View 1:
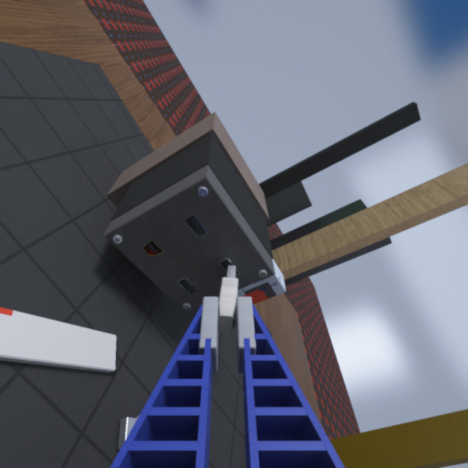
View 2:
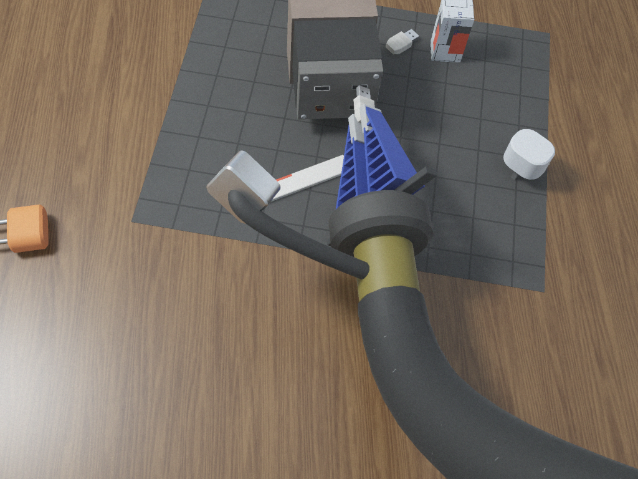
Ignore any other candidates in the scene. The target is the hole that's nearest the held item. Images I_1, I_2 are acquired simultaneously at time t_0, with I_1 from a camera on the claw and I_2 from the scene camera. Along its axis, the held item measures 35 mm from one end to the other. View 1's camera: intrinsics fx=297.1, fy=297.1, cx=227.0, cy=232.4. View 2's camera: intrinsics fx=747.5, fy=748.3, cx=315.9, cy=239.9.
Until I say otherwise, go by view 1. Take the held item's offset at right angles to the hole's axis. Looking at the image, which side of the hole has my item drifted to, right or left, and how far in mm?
Right, 1.4 mm
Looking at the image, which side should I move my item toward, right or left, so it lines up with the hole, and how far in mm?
Left, 1.4 mm
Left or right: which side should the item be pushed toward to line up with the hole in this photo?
left
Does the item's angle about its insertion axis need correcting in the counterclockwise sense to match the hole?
Yes.
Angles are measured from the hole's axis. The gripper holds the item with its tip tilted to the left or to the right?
The tip is tilted to the right.
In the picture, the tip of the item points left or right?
right
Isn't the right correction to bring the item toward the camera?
Yes
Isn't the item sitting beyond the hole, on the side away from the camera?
Yes
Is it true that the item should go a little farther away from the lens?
No
